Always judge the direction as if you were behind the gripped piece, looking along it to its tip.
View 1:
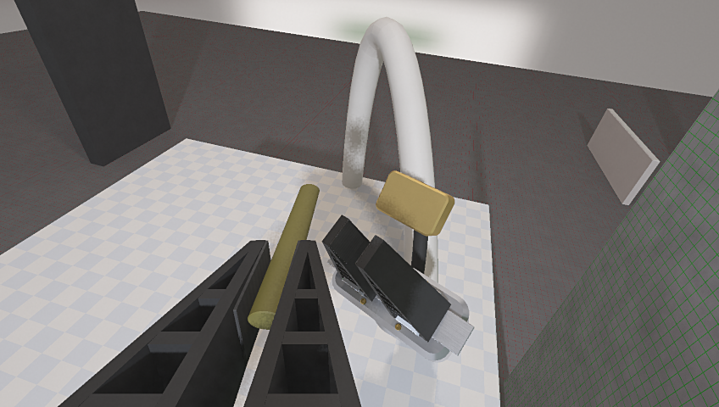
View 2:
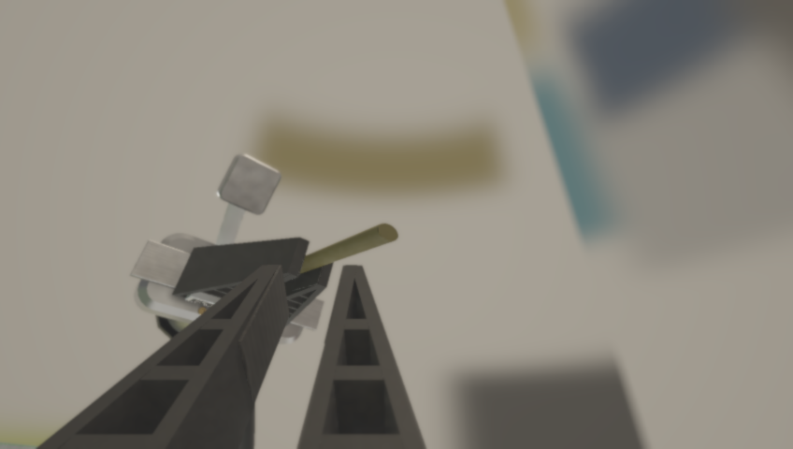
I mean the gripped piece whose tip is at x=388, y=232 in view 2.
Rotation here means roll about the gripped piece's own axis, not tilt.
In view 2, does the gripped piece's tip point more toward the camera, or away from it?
toward
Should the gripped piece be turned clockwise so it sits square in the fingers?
no
